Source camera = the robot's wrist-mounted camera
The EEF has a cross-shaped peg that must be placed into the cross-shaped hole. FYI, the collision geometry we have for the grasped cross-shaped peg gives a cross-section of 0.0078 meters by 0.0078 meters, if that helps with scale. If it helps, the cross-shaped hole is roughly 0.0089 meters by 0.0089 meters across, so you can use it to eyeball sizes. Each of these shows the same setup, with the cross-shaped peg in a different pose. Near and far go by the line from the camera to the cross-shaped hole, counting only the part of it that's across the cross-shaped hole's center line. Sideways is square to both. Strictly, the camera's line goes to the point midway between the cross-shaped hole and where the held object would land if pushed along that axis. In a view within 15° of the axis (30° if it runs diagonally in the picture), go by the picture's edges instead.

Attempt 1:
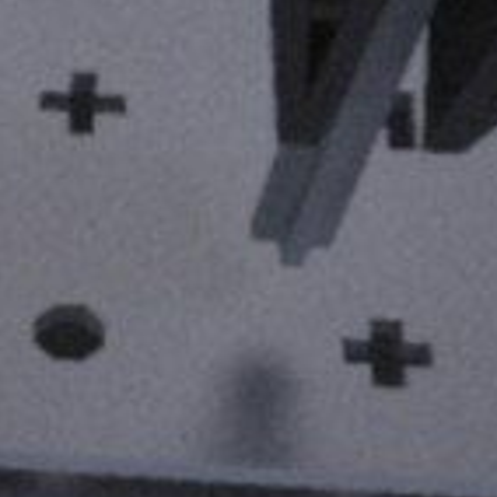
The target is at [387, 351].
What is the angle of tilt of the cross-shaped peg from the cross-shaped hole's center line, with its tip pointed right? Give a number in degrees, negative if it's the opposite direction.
-6
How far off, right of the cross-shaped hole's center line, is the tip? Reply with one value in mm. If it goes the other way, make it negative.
-12.2
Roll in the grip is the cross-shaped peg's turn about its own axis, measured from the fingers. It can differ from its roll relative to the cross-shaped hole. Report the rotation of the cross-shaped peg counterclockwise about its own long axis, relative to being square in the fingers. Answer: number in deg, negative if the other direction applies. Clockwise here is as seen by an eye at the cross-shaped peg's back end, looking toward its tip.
0
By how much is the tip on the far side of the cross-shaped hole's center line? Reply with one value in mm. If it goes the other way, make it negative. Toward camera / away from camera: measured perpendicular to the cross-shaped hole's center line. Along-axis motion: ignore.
1.8
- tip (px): [290, 235]
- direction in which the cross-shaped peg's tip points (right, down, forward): [-0.11, 0.52, 0.85]

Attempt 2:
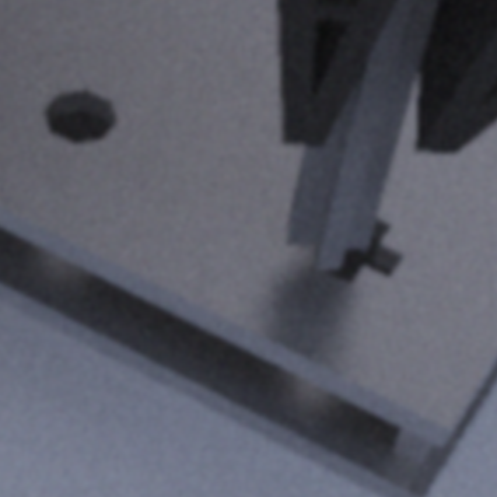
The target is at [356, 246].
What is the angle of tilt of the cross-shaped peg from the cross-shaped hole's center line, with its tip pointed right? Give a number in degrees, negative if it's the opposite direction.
0
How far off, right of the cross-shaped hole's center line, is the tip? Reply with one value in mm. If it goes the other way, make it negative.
-3.0
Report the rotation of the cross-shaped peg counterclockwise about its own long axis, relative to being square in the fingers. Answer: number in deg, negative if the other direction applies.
0
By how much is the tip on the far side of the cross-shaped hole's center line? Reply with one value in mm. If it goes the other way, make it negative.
-2.9
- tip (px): [326, 238]
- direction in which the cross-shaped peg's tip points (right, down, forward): [0.00, 0.53, 0.85]

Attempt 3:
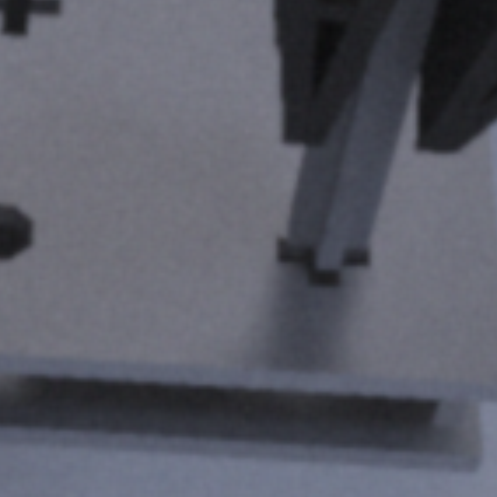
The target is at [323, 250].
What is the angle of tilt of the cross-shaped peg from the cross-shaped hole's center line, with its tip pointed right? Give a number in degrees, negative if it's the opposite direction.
0
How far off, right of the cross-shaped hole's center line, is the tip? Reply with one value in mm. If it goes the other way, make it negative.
0.0
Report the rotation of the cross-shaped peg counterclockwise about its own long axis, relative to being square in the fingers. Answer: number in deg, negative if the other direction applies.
0
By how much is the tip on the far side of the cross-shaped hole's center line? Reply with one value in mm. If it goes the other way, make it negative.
0.0
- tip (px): [326, 238]
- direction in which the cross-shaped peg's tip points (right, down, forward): [0.00, 0.53, 0.85]

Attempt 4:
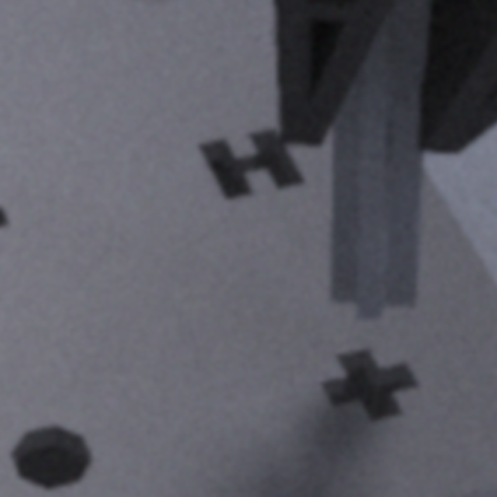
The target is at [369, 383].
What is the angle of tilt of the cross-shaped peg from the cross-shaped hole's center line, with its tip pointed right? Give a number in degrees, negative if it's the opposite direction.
10
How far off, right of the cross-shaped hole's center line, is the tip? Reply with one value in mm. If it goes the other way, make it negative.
-1.4
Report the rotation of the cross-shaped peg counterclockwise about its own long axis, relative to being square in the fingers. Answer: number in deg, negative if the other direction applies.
-14
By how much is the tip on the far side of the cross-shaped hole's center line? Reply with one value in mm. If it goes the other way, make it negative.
2.7
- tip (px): [374, 298]
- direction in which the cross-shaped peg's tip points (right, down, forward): [0.11, 0.80, 0.60]

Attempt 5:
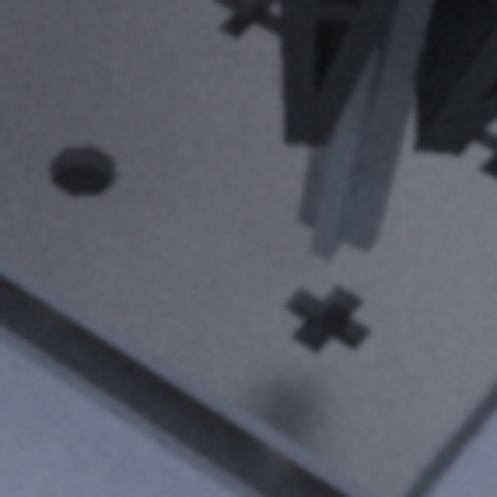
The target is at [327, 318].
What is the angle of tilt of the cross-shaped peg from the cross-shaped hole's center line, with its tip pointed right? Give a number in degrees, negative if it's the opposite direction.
1
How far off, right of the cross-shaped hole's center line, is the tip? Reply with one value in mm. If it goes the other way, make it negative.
-1.3
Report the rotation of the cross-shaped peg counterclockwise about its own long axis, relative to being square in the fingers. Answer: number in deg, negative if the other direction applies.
-27
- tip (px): [337, 229]
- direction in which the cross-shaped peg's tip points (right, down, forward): [0.04, 0.49, 0.87]

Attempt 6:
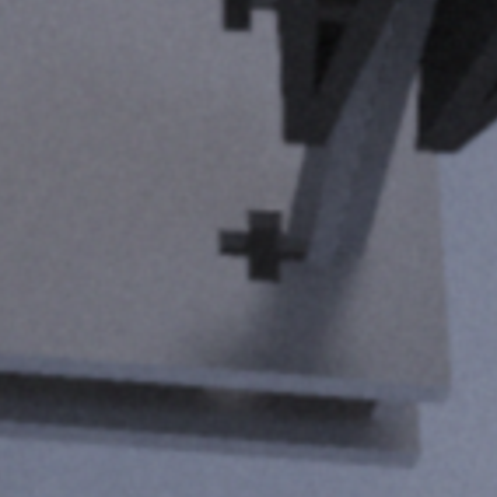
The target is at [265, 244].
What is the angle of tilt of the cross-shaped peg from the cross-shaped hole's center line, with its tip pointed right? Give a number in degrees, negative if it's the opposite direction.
2
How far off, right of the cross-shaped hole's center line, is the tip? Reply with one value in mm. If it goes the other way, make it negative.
5.5
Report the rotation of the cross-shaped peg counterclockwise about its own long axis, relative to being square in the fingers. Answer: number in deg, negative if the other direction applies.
-16
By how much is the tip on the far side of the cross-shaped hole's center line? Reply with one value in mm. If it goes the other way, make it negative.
2.3
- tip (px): [326, 238]
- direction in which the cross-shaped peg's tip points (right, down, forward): [0.00, 0.53, 0.85]

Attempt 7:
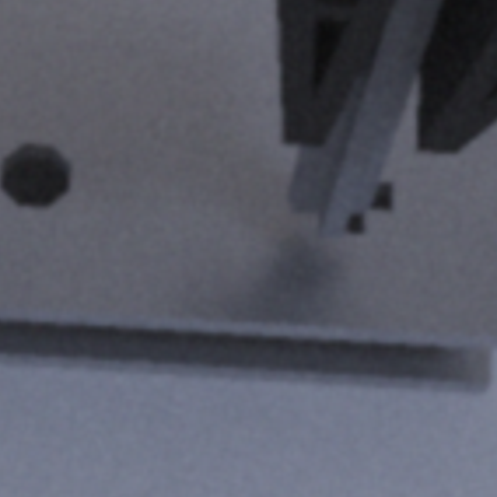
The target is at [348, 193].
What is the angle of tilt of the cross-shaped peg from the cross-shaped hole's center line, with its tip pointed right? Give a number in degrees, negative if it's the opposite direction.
1
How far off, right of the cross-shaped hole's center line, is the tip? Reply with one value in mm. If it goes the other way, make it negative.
-1.6
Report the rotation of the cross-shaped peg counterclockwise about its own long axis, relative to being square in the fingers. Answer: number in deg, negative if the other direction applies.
5
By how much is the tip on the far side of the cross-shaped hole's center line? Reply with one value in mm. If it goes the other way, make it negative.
-5.6
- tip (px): [327, 203]
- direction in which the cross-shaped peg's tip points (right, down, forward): [0.02, 0.37, 0.93]

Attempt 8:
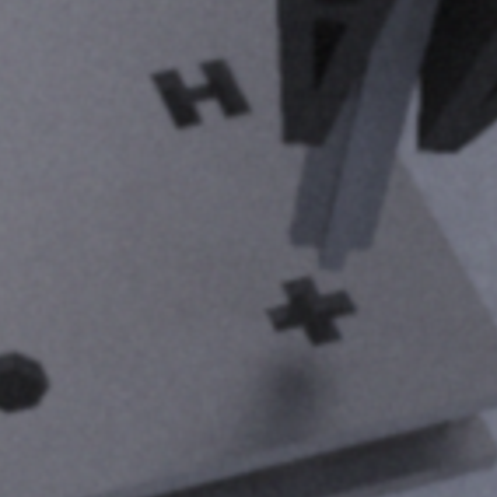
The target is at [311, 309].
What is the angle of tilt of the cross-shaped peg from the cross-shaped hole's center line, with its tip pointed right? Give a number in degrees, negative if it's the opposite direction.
0
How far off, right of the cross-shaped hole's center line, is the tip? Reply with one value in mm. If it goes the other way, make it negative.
0.1
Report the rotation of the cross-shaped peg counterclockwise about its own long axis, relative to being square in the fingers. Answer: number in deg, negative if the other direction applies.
0
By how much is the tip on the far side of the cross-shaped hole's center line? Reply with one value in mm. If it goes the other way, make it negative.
-0.2
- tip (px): [329, 239]
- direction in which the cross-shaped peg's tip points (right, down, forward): [0.01, 0.53, 0.85]
